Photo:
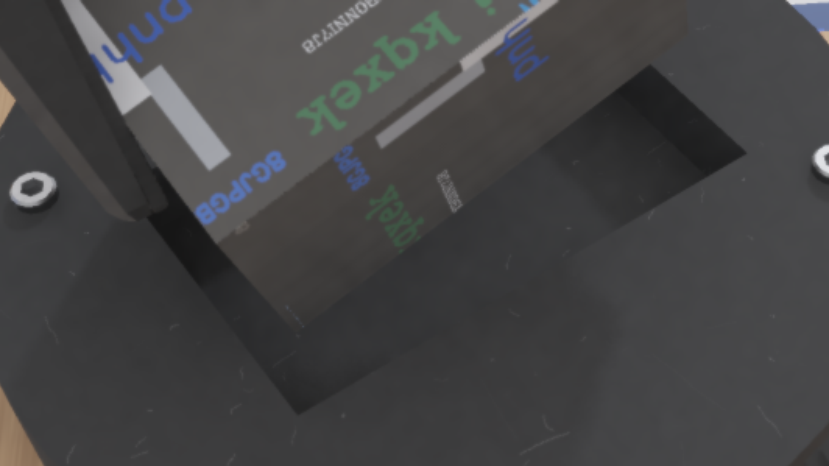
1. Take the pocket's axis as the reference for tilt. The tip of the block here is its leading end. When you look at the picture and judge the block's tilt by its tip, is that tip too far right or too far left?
The tip is too far right.
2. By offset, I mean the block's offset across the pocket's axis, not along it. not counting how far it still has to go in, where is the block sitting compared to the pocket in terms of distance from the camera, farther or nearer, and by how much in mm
farther, 4.6 mm
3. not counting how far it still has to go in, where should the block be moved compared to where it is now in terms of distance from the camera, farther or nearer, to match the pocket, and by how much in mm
nearer, 4.6 mm
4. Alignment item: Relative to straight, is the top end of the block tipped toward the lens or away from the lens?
The top end is tipped 15.8° toward the lens.
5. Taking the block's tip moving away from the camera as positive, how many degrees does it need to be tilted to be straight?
-15.8°
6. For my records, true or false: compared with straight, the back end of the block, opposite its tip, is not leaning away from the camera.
True
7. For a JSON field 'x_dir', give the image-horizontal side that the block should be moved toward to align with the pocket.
right
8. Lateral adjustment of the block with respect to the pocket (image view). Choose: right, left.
Right
